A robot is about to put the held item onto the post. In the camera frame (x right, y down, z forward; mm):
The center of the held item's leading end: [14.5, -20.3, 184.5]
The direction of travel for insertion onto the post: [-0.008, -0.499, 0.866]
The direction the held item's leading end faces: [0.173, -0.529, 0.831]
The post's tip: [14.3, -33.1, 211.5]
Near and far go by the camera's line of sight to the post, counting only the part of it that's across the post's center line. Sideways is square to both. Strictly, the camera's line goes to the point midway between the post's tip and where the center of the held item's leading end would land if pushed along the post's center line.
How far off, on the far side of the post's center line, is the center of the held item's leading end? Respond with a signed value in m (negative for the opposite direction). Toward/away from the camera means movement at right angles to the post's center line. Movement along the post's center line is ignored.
-0.0023
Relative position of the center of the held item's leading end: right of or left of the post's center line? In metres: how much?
Right, 0.0005 m
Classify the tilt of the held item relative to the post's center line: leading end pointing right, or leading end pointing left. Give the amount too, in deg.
Right, 11°
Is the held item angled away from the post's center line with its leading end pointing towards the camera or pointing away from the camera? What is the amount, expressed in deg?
0°
